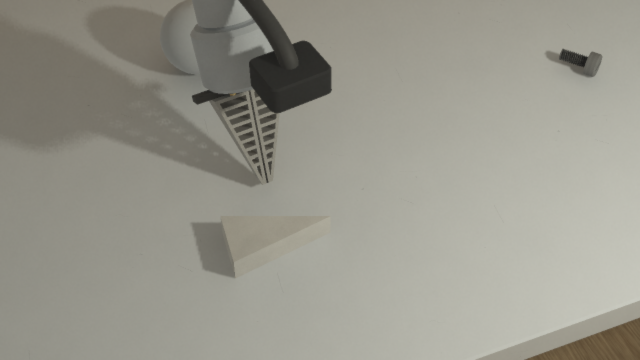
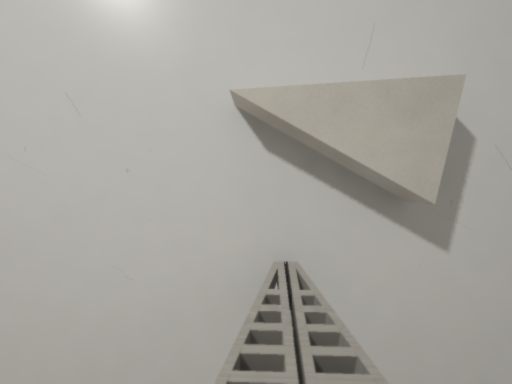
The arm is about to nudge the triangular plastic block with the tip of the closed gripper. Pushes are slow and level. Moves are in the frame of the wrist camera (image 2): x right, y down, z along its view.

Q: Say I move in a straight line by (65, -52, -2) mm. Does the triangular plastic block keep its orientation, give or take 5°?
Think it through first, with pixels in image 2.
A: The push goes from (285, 267) to (442, 143).
In image 2, it goes mostly right.
The center of mass is at (366, 128).
The push's line passes below the center of mass.
Pushing right, below the center of mass, turns it counterclockwise.
Answer: No.

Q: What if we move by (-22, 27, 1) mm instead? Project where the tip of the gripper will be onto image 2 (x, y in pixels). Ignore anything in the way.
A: (233, 329)
